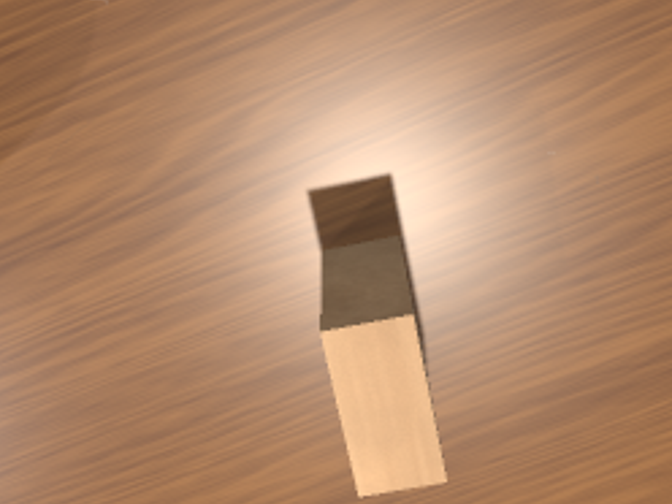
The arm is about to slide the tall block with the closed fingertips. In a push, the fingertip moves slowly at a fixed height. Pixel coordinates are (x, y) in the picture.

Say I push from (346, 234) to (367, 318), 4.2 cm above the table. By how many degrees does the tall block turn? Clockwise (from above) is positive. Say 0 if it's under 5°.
0
